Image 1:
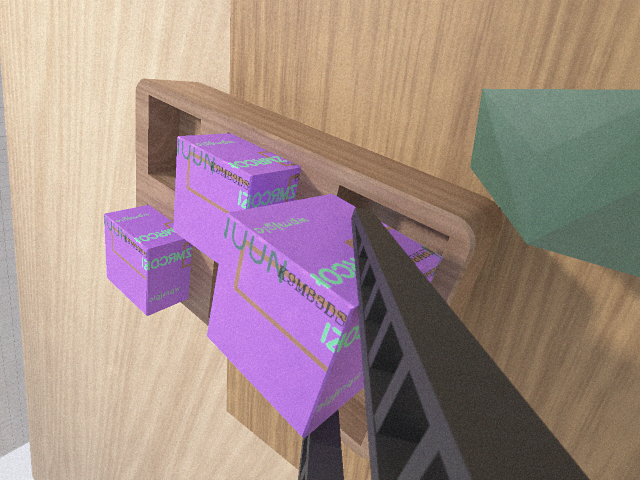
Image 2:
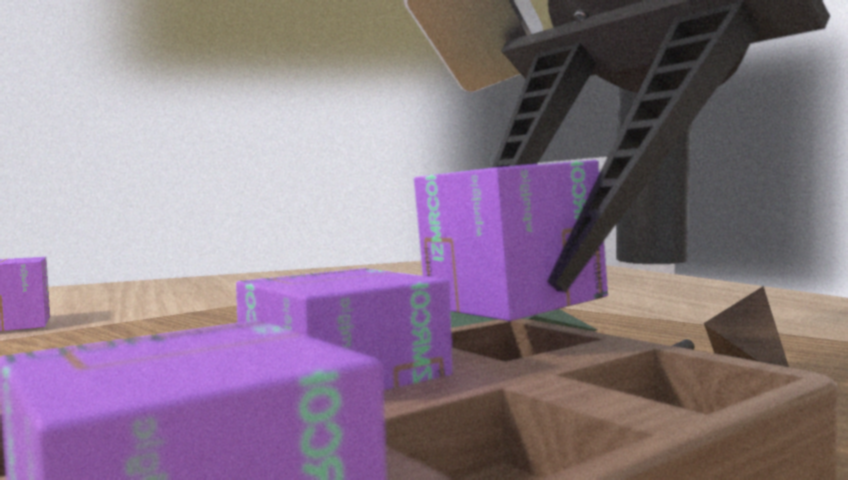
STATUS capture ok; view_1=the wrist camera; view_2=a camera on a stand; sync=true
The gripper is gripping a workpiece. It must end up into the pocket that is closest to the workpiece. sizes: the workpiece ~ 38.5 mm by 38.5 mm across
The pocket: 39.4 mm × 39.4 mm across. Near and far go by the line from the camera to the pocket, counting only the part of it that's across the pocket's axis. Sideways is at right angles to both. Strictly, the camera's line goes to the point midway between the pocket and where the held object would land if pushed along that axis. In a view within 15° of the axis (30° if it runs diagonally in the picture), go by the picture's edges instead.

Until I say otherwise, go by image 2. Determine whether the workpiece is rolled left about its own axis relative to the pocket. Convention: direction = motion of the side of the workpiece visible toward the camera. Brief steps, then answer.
Across its leading end, its midline runs from [465, 314] to [559, 292]
Matched to the pocket, that would run from [467, 314] to [557, 292]
So it's rolled about 2° left
=> Yes
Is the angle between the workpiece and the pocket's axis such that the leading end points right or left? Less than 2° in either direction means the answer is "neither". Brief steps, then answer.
Leading end at [514, 302]
30 mm back along its center line: [506, 202]
If it were straight, that would be at [513, 202]
The difference has a component of 6.6 px left
At about 3.41 px/mm, that's 6.6 / 3.41 = 1.9 mm
Its tail end leans asin(1.9 / 30) = 4° that way, so its leading end points right
=> Right
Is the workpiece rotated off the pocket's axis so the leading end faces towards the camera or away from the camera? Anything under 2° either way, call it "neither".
neither
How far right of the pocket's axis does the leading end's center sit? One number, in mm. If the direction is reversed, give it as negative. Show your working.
Leading end at [514, 302], pocket at [508, 338]
Gap along the axis ≈ 10.6 mm
Pushed straight in, it lands at [515, 337]
Its miss has a component of 7.4 px right
Scale that way ≈ 3.37 px/mm
Offset = 7.4 / 3.37 = 2.2 mm
=> +2.2
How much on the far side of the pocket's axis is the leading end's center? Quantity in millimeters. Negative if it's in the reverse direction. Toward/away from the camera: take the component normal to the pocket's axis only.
+1.9
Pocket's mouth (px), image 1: [372, 262]
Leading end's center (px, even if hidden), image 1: [362, 277]
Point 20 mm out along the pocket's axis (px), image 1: [337, 282]
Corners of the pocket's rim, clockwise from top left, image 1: [339, 184], [449, 236], [405, 340], [314, 281]
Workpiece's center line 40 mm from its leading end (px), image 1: [264, 325]
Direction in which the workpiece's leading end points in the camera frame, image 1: [0.64, -0.20, 0.74]
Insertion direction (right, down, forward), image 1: [0.61, -0.25, 0.76]
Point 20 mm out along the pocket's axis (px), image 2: [506, 272]
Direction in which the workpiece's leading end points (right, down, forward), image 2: [0.09, 0.99, 0.08]
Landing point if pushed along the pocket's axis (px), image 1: [379, 266]
